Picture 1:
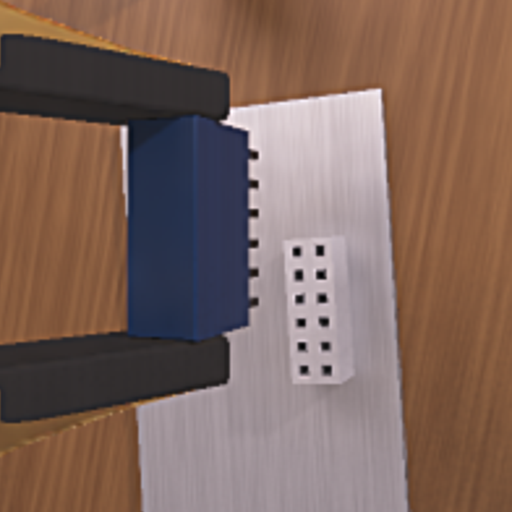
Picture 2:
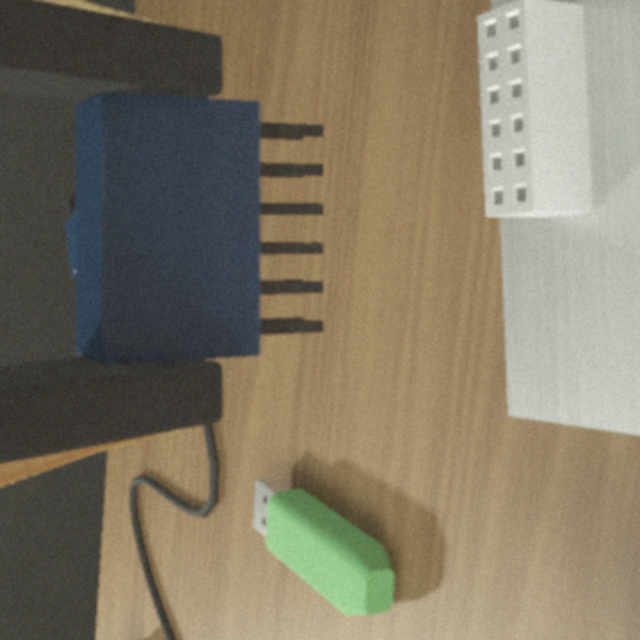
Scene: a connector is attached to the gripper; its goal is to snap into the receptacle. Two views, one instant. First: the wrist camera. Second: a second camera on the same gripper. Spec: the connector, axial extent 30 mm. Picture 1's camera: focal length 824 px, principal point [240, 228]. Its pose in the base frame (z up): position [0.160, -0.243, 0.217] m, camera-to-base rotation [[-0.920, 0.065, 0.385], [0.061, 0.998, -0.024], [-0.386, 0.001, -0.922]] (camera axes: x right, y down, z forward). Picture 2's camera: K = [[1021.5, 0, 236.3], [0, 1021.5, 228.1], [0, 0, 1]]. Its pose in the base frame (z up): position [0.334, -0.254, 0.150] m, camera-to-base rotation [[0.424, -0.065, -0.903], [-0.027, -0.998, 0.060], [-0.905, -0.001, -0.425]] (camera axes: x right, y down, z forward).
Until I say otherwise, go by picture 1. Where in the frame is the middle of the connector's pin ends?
[241, 228]
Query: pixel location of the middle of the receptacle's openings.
[311, 311]
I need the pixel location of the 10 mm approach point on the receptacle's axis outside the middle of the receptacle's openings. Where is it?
[296, 315]
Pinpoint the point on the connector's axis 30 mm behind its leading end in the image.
[161, 228]
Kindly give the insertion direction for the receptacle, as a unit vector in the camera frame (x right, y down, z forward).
[0.39, 0.00, 0.92]
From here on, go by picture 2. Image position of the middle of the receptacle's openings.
[504, 109]
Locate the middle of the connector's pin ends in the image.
[310, 228]
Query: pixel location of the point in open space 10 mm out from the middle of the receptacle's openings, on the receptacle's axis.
[449, 106]
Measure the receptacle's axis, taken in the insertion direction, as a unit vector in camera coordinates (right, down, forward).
[0.91, 0.00, 0.42]
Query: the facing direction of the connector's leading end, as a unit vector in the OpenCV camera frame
[0.91, 0.00, 0.42]
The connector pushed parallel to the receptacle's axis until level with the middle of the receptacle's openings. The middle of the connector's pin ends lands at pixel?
[513, 228]
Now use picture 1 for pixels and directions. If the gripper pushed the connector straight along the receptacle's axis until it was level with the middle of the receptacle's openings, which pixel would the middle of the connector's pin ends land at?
[302, 228]
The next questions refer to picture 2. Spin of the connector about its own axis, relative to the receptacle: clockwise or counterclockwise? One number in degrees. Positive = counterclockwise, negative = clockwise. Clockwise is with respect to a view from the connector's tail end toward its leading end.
-4
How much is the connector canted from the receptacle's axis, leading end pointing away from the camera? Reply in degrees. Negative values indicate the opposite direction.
0
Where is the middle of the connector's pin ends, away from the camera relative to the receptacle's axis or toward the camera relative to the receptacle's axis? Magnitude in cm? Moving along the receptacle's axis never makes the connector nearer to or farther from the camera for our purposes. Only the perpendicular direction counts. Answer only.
Toward, 0.32 cm
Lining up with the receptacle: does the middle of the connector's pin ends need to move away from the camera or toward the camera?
Away
